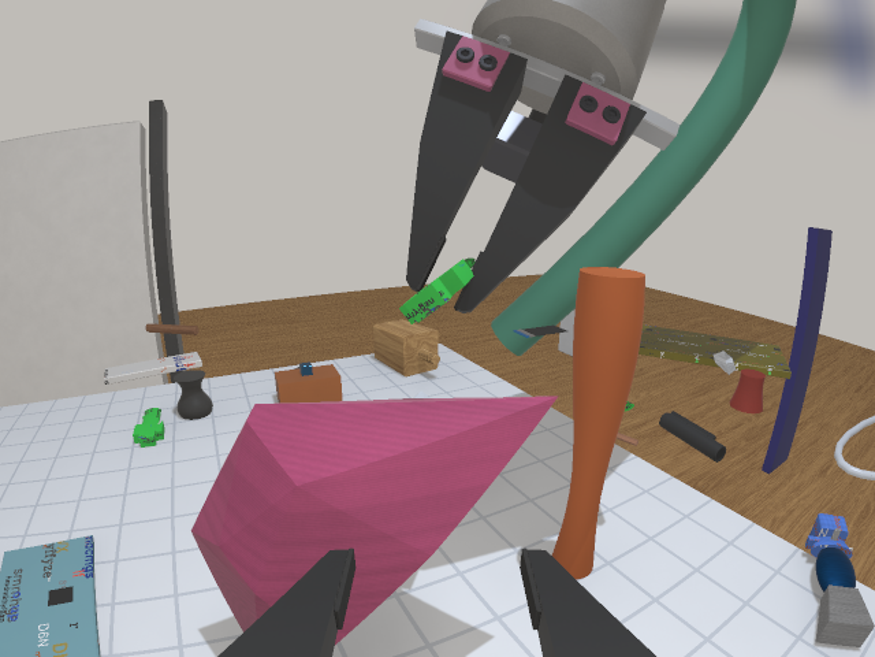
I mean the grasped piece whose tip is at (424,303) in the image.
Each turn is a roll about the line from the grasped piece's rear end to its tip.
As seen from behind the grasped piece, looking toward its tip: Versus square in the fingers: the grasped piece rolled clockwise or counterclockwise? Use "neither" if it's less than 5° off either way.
Counterclockwise
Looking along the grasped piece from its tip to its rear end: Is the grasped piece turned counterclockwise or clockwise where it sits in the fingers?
Clockwise
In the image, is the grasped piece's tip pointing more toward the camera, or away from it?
Toward
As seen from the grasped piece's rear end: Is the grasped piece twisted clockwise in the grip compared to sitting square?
No
